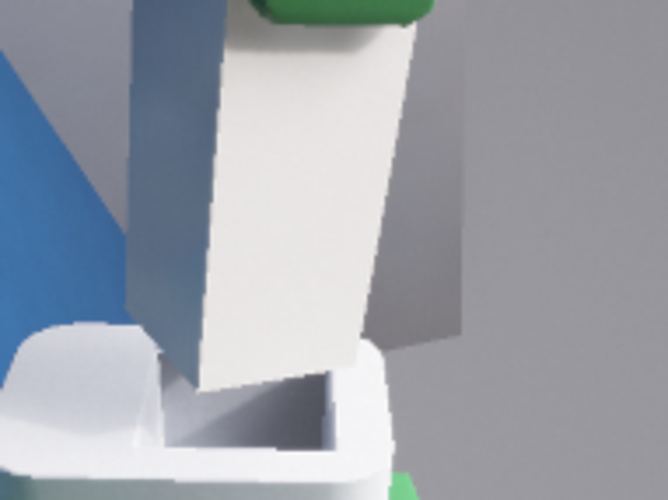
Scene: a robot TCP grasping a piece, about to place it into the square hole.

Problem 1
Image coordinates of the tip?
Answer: (238, 337)
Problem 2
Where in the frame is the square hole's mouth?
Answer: (239, 395)
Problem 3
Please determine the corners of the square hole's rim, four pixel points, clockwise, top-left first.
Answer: (157, 348), (327, 352), (331, 448), (138, 444)
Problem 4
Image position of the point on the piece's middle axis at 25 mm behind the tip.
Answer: (264, 79)
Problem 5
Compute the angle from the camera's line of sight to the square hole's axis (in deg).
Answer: 58.8°
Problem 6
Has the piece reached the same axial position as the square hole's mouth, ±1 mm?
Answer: No
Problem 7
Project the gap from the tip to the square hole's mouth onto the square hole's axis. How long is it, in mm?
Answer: 7 mm
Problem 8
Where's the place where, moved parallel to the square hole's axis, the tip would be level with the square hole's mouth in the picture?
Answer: (239, 395)
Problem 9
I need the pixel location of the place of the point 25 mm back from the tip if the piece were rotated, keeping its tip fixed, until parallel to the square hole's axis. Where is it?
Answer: (235, 78)
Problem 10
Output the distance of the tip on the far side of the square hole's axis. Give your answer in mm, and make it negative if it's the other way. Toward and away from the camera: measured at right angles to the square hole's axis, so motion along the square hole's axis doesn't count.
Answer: 0
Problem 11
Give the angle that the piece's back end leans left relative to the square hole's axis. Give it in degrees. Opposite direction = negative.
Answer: -5.9
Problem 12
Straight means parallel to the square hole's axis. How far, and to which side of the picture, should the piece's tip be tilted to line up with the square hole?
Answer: 5.9° to the right
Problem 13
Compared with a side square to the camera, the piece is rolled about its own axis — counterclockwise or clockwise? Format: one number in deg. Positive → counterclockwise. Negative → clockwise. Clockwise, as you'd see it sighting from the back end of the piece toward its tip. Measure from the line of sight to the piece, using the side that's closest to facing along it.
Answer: 29.9
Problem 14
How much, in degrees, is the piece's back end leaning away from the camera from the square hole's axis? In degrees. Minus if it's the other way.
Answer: 1.1
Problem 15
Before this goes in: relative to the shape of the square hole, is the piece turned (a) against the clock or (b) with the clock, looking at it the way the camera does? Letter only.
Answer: a
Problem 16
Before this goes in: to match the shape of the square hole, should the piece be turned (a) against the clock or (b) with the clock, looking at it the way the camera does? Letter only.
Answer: b
